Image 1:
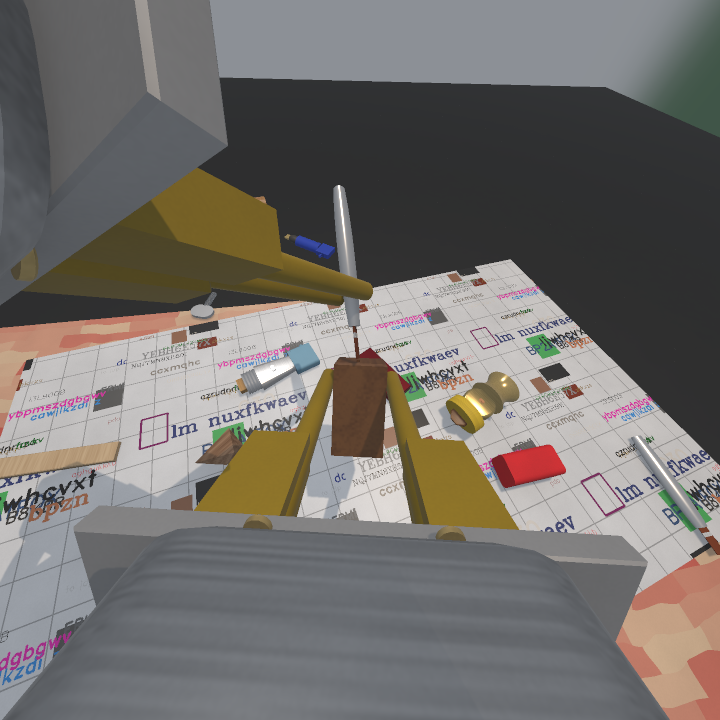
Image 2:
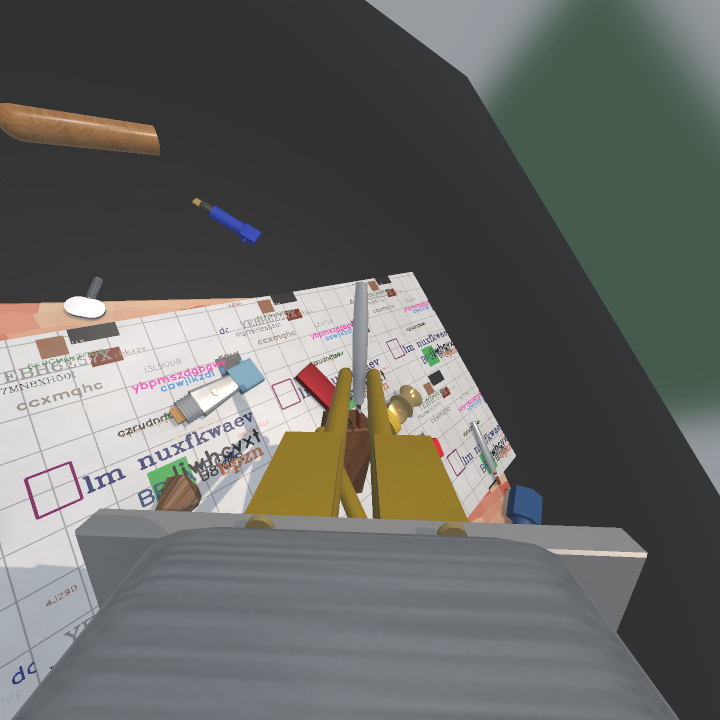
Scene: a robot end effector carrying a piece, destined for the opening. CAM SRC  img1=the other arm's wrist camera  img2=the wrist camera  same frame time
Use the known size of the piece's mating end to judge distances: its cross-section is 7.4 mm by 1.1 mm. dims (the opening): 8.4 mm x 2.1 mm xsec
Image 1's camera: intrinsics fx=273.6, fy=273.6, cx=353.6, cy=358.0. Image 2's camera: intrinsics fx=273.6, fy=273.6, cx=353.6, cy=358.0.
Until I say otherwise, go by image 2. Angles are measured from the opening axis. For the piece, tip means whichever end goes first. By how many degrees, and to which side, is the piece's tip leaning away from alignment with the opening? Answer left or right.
9.8 degrees, right

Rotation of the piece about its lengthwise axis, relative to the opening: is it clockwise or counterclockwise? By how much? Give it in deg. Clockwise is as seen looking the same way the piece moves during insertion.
Hard to tell from this view: somewhere between 19.0° clockwise and 16.0° counterclockwise. I'd look again from closer, or from another side.

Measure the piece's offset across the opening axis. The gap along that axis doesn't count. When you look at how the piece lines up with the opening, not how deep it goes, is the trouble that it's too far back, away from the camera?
No
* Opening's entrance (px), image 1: (358, 361)
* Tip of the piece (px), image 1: (357, 358)
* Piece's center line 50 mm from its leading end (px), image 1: (347, 265)
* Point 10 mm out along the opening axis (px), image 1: (358, 343)
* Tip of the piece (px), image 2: (357, 426)
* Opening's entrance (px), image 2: (349, 421)
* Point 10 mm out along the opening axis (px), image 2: (352, 408)
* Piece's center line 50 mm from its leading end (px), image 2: (359, 350)
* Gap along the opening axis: 0.3 cm
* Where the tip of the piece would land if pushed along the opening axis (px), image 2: (357, 430)
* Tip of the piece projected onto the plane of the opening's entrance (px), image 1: (357, 363)

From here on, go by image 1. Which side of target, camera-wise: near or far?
Near.
